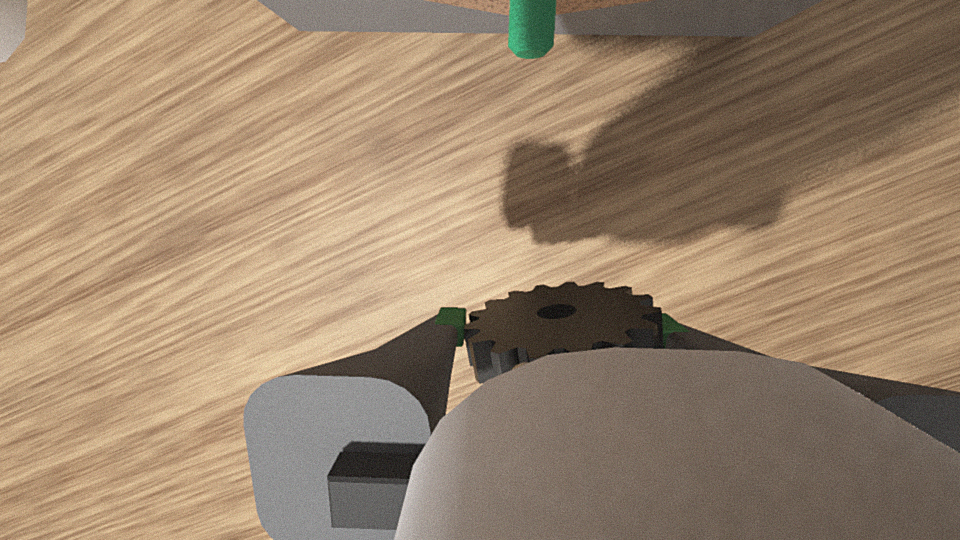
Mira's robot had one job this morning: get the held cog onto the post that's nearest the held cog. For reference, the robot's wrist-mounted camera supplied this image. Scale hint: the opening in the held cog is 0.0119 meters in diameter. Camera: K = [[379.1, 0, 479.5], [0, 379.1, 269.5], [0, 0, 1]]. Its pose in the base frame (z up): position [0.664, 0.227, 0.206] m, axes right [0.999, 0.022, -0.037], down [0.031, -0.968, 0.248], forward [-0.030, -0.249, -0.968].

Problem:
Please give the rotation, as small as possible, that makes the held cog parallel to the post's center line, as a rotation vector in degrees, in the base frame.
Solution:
[0, 0, -11]

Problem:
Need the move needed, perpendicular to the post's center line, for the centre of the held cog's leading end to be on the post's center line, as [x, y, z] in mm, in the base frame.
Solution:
[-11.7, 0.0, 0.0]
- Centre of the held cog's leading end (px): (556, 311)
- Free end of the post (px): (530, 54)
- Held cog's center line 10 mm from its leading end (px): (560, 341)
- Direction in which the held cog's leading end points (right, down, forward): [-0.17, -0.96, -0.24]
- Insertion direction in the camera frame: [0.02, -0.97, -0.25]

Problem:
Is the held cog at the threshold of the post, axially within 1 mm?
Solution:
No
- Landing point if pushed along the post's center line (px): (576, 55)
